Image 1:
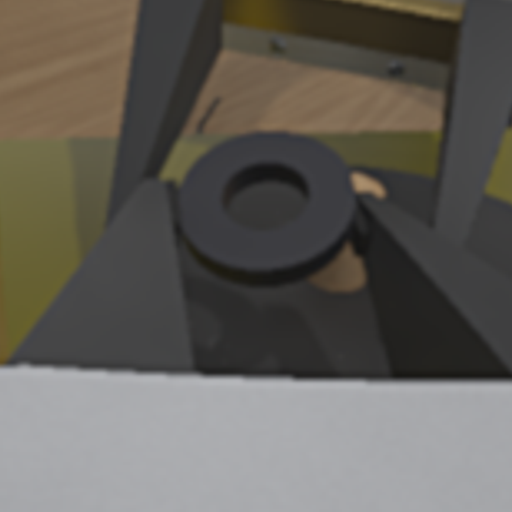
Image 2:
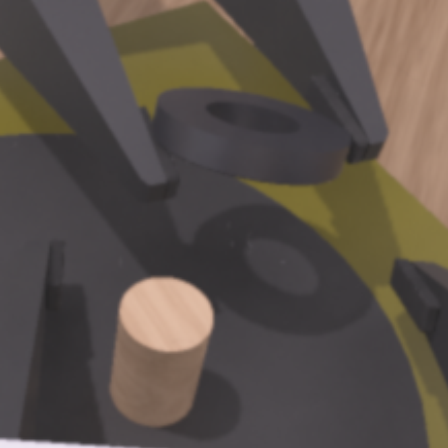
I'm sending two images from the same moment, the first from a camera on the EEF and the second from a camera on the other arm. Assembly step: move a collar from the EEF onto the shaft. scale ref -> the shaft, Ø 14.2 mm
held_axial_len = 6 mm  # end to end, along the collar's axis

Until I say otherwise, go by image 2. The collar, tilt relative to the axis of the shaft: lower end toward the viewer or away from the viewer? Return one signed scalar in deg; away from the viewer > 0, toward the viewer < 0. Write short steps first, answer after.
If it were straight, the collar would be seen about 49° from end-on
It's seen about 73° from end-on
Its upper end leans 73 - 49 = 24° away from the viewer, so its lower end points toward the viewer
=> -24

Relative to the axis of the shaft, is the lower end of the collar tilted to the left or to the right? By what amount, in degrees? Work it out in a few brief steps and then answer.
Lower end at (244, 148)
10 mm back along its center line: (259, 92)
If it were straight, that would be at (255, 102)
The difference has a component of 2.5 px to the right
At about 6.3 px/mm, that's 2.5 / 6.3 = 0.4 mm
Its upper end leans asin(0.4 / 10) = 2° that way, so its lower end points to the left
=> 2° left

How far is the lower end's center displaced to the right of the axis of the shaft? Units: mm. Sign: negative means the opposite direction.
6.5

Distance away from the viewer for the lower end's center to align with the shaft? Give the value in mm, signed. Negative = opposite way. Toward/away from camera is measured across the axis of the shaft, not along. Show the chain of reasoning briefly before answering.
Image 2: lower end at (244, 148), shaft at (166, 313)
Image 1: lower end at (268, 215), shaft at (351, 188)
Let g be the gap along the axis, d the offset away from image 2's camera, and s the offset to the right in image 2
s ≈ 6.5 mm
In image 2 it looks 30.0 mm out along the axis: 0.62 g + 0.79 d - 0.03 s = 30.0
In image 1 it looks -7.7 mm out along the axis: 0.9 g - 0.43 d + 0.1 s = -7.7
Solving: g = 6.5 mm, d = 33.1 mm
=> -33.1
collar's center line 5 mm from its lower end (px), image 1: (265, 197)
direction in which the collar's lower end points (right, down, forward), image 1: [0.26, 0.66, 0.70]
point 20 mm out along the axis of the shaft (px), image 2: (182, 225)
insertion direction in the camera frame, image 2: [0.01, 0.66, 0.75]
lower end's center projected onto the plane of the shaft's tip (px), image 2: (237, 176)
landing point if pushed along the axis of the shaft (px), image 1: (263, 246)

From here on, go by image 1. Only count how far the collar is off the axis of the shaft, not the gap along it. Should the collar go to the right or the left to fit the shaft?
It should go to the right.

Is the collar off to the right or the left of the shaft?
It's off to the left.

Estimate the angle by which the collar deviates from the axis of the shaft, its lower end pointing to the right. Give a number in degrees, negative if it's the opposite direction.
9

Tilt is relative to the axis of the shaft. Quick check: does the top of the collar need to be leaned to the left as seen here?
No.
